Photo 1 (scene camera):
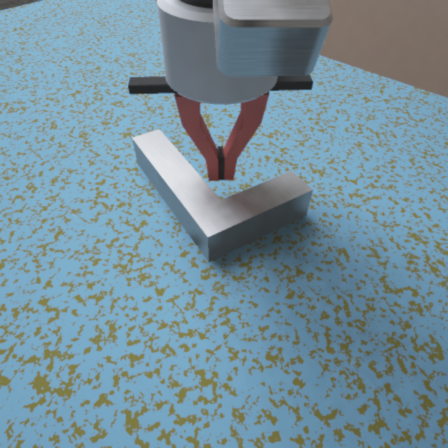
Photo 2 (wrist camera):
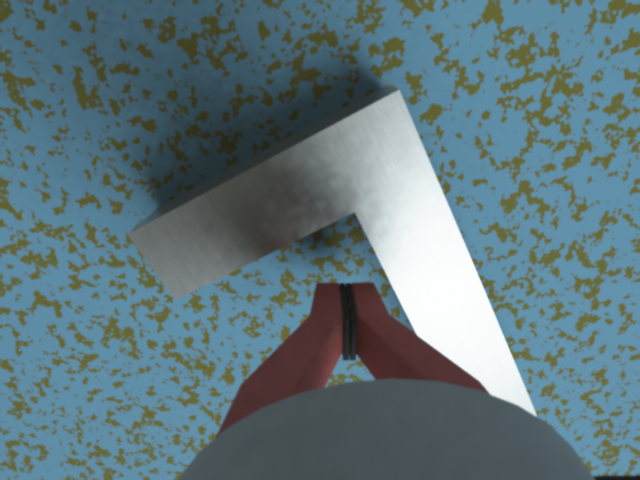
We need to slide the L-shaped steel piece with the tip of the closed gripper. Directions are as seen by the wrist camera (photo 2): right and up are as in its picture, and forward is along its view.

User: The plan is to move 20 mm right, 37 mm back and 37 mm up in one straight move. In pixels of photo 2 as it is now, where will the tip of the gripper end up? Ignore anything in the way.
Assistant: [435, 172]

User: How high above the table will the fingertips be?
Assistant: 44 mm

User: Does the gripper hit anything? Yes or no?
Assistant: Yes
